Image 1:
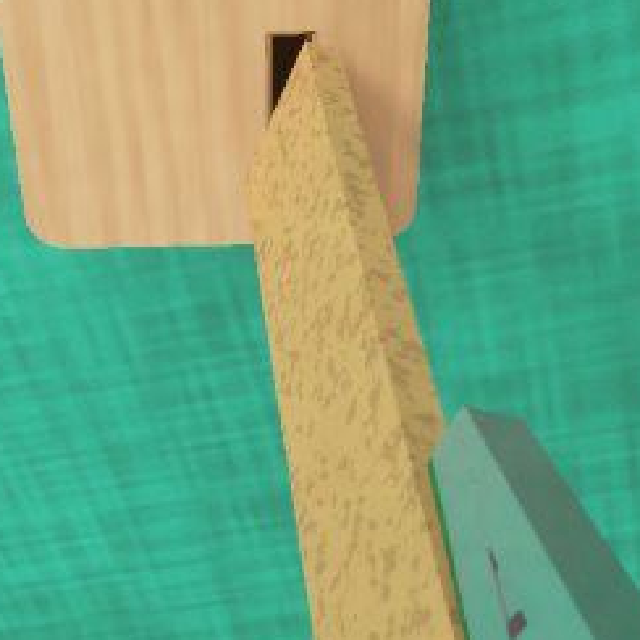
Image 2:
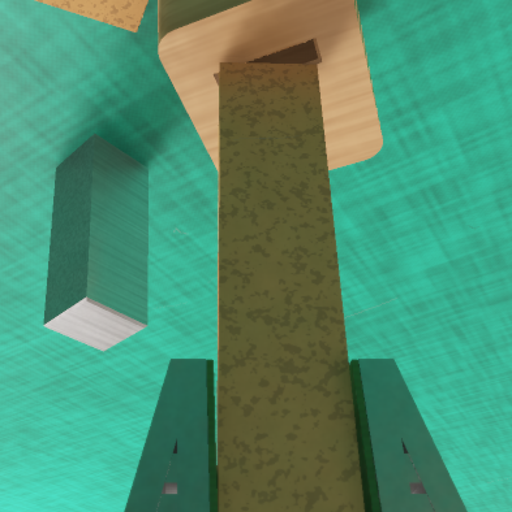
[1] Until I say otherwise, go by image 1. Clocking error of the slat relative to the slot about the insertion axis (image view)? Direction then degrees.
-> CW 23 deg
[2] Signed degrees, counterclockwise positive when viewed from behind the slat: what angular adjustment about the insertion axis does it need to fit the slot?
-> +23
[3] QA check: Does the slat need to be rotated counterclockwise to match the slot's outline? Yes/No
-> Yes
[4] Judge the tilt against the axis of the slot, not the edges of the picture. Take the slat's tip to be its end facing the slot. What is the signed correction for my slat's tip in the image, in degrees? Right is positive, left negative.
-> 5°
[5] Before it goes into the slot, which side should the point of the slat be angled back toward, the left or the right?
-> It should be angled back toward the right.
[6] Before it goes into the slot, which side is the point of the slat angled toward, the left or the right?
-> It's angled toward the left.
